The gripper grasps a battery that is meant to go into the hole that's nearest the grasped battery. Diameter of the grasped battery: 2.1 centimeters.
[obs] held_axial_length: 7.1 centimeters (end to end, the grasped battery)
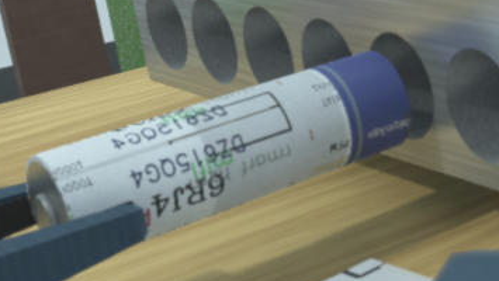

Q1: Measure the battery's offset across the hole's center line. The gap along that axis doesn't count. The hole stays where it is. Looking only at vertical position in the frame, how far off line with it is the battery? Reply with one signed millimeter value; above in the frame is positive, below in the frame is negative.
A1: -1 mm

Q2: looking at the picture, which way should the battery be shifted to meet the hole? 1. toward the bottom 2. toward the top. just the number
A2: 2
